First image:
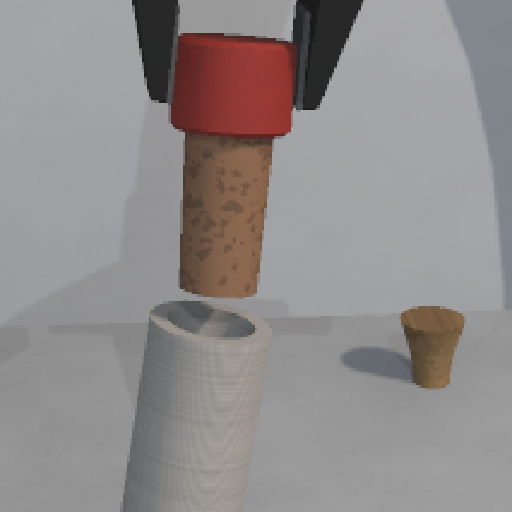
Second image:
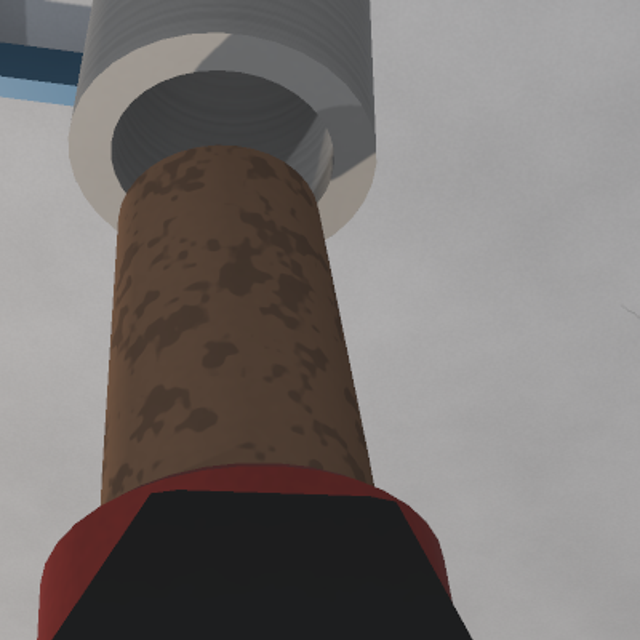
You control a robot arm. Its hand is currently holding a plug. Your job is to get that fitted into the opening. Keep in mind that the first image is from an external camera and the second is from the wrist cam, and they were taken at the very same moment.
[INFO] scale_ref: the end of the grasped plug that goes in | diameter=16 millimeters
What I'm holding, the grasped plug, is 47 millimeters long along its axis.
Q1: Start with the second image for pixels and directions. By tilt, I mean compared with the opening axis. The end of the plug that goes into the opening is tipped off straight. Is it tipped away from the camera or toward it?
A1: away
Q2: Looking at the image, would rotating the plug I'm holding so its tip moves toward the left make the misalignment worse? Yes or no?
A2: Yes
